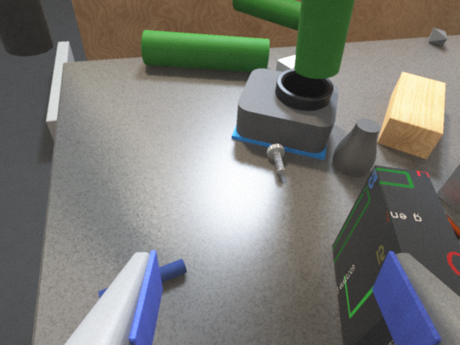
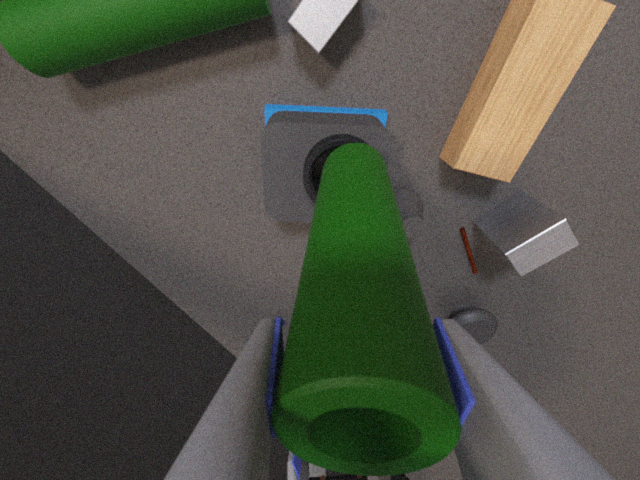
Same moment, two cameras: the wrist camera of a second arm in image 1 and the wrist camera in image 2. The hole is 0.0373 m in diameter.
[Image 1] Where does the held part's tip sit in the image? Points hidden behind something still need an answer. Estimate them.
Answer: (316, 67)
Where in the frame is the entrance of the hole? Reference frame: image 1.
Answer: (305, 83)
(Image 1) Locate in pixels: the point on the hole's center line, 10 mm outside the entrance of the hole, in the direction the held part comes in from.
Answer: (307, 72)
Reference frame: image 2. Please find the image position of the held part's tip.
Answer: (354, 175)
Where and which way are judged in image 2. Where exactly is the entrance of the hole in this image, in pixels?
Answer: (341, 178)
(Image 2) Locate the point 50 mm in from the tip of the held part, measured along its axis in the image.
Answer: (355, 217)
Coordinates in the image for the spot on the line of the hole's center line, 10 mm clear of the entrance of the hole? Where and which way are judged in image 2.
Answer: (342, 185)
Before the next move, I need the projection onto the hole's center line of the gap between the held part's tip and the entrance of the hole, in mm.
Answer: 11.6 mm
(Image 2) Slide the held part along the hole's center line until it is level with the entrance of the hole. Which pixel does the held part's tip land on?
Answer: (352, 167)
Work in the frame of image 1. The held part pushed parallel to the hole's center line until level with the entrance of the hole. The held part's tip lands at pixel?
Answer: (313, 80)
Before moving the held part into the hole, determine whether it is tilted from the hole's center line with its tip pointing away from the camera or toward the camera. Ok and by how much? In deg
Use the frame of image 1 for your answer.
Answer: Toward, 1.8°
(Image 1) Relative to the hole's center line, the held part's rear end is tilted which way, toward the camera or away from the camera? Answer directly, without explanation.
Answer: Away
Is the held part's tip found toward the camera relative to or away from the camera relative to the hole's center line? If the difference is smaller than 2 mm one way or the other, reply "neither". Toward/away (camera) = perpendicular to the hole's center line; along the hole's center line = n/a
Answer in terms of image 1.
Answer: Away
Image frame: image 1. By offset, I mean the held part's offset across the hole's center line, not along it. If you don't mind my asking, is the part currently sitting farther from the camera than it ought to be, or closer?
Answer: farther
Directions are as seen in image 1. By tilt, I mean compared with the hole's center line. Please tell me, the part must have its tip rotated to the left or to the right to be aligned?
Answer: To the left.
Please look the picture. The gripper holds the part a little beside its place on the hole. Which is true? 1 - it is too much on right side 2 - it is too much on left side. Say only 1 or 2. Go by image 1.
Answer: 1
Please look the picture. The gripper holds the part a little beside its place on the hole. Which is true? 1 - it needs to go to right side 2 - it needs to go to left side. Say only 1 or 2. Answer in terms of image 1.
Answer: 2
